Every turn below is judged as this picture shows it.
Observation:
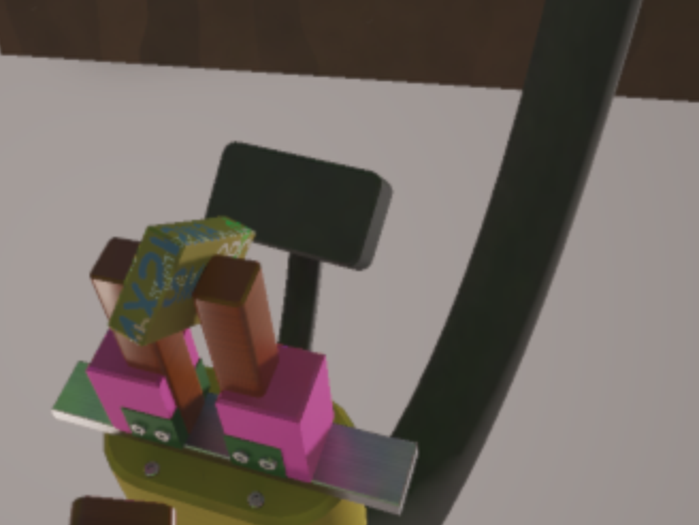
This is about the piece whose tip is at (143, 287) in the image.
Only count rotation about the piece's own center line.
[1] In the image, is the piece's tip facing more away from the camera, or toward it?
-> Toward
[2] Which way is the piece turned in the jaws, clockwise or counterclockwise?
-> Clockwise
